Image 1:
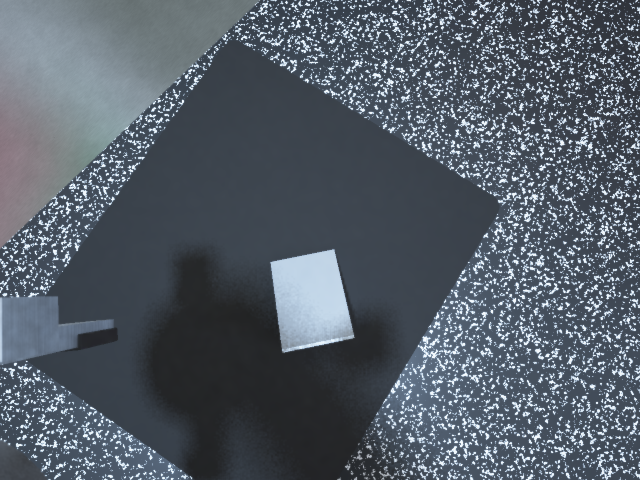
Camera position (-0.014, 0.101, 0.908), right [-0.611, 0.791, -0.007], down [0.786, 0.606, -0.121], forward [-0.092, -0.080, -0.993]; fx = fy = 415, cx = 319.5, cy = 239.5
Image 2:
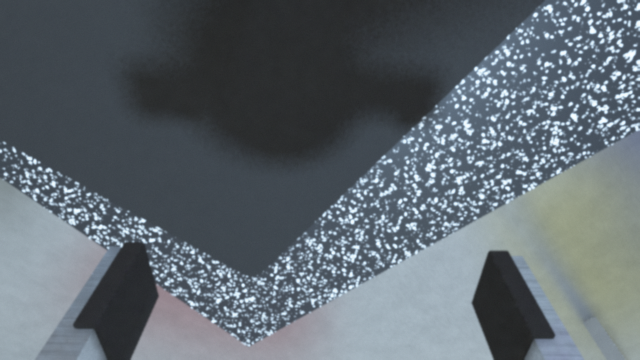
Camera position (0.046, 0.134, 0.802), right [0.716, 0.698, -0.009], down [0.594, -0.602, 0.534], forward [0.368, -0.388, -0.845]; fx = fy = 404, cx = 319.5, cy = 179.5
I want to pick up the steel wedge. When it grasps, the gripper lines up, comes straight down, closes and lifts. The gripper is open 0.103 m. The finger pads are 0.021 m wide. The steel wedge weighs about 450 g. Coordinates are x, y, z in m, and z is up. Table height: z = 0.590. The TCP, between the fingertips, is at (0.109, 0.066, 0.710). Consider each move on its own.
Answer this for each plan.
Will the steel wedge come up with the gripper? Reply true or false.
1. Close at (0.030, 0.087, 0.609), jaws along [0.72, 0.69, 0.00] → false
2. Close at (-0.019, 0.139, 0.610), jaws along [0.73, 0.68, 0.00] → false
